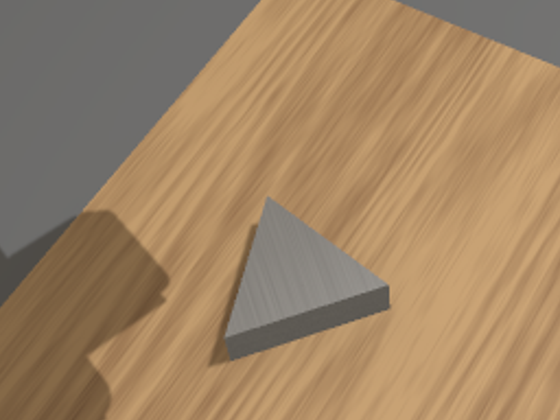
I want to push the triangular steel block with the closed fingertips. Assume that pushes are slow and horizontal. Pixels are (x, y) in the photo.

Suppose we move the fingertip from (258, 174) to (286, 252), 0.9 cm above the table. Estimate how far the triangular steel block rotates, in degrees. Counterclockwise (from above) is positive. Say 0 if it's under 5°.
0
